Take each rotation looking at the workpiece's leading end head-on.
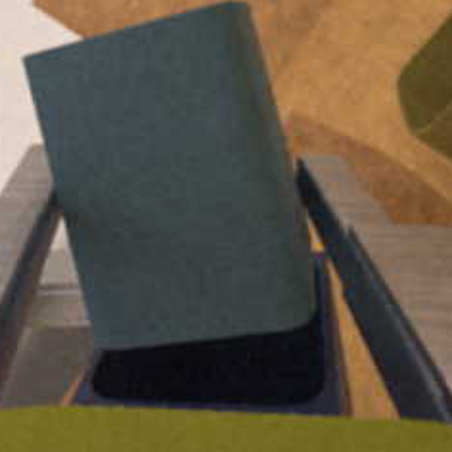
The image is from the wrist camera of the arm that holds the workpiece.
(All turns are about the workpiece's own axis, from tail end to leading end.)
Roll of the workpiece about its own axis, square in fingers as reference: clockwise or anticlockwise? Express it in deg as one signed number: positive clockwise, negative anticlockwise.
-14
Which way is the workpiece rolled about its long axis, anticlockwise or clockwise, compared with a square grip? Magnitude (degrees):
Anticlockwise, 14 degrees
